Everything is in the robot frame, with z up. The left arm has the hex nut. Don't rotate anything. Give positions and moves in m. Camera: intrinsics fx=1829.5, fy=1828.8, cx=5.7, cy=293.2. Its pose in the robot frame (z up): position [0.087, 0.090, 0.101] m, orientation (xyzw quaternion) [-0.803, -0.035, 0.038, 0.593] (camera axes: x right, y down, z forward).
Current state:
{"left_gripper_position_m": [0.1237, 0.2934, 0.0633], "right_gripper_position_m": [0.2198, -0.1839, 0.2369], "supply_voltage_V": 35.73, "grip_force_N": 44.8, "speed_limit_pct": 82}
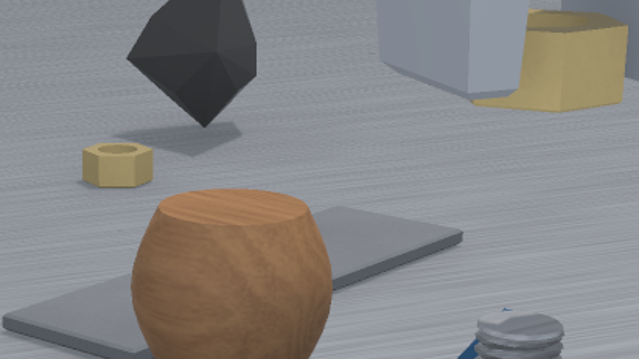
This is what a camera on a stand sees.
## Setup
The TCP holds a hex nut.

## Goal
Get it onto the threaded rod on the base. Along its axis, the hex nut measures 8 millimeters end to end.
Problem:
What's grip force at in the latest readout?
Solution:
44.8 N

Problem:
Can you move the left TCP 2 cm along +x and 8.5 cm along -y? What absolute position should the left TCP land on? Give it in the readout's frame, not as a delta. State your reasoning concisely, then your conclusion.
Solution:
Now at [0.1237, 0.2934, 0.0633]
Move by [0.0200, -0.0850, 0.0000]
x: 0.1237 + 0.0200 = 0.1437
y: 0.2934 - 0.0850 = 0.2084
z: 0.0633 + 0.0000 = 0.0633
So: [0.1437, 0.2084, 0.0633]

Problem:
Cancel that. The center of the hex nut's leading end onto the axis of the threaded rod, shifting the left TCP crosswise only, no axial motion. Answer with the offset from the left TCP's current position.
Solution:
[0.0000, 0.0002, 0.0000]
